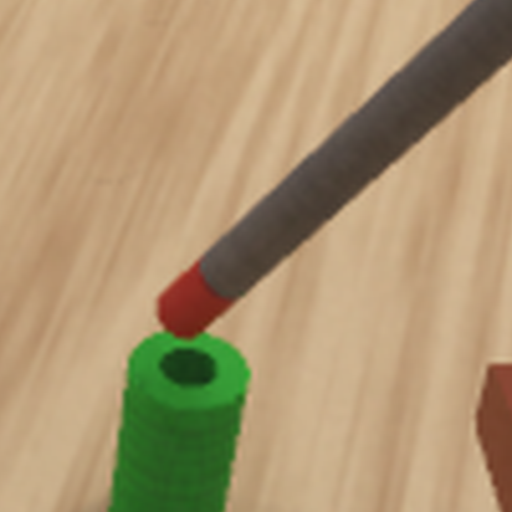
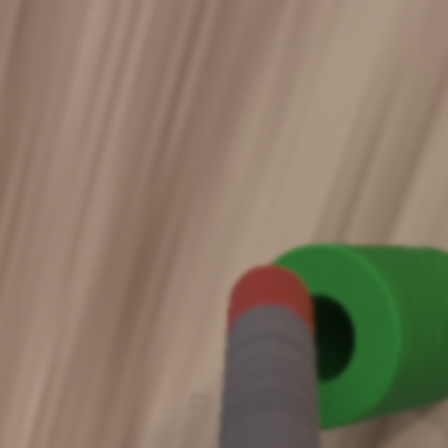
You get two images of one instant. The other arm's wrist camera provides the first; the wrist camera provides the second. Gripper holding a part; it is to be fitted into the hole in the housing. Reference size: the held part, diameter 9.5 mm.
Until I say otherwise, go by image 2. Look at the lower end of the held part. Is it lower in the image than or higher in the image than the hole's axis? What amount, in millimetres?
4 mm higher
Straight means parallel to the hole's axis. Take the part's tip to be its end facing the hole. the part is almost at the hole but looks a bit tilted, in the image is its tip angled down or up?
its tip is angled up.
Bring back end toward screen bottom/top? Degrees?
Toward screen top, 18°
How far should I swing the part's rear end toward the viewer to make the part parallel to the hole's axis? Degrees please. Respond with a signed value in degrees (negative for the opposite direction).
-24
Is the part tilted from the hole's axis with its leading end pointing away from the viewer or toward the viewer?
away
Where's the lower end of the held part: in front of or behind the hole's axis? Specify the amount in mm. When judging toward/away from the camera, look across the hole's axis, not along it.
2 mm behind
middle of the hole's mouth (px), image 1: (189, 367)
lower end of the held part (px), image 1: (175, 318)
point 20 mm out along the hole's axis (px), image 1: (204, 274)
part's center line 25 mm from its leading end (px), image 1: (263, 238)
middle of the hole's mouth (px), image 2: (317, 339)
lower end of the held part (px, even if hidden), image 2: (269, 305)
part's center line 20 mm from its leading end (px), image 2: (269, 369)
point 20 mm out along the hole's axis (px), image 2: (242, 347)
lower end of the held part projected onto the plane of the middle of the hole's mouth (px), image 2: (297, 304)
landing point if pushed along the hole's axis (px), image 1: (170, 353)
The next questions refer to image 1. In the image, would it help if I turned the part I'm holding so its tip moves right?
Yes
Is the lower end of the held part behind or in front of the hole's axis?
behind
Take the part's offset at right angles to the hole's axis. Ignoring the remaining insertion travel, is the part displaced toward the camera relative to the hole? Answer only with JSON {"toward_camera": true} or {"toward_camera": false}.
{"toward_camera": false}
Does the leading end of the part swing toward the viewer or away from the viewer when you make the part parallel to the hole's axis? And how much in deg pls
10° toward
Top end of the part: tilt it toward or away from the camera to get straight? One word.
away
